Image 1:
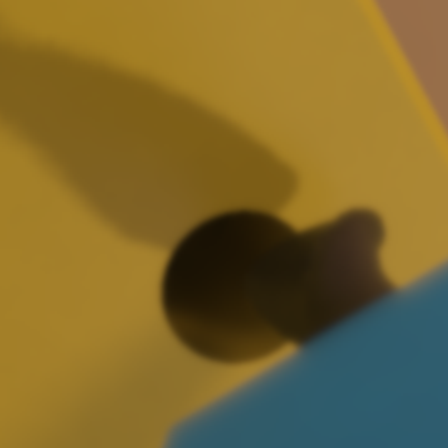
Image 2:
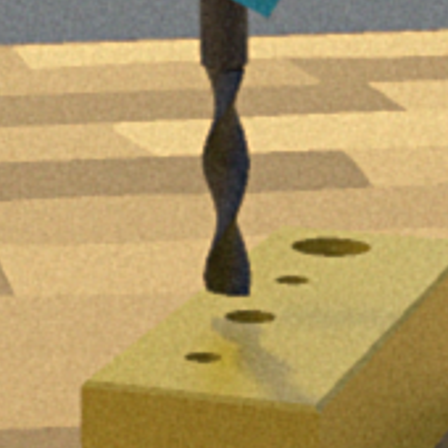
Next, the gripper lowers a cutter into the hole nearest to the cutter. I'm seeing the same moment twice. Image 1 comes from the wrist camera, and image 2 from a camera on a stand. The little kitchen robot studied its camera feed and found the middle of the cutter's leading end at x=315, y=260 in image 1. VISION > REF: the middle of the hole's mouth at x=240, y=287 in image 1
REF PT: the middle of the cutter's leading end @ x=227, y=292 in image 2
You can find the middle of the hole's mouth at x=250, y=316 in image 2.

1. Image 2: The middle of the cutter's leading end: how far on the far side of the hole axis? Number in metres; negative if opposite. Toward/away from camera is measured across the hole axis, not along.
0.0005

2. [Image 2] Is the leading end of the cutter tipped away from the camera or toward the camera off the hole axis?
away

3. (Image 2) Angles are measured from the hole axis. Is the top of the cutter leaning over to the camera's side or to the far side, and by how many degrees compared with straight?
To the camera's side, 6 degrees.
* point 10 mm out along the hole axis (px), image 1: x=292, y=341
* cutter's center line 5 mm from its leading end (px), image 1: x=335, y=280
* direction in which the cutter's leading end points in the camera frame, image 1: [-0.36, -0.24, 0.90]
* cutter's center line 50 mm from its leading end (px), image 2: x=223, y=10
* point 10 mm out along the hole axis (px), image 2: x=249, y=259
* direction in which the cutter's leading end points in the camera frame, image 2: [0.05, 0.98, 0.20]
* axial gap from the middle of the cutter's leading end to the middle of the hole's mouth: 0.0041 m
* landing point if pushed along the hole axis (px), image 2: x=227, y=315
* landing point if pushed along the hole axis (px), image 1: x=293, y=240

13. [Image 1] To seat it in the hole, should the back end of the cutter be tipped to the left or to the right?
right

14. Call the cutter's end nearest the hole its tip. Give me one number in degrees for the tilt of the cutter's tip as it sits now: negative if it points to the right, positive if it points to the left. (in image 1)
-4°

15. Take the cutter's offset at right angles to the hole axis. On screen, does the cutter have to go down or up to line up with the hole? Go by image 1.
Down

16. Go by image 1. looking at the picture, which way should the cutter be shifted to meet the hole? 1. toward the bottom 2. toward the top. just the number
1

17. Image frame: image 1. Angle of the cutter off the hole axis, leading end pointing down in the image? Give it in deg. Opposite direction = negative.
4
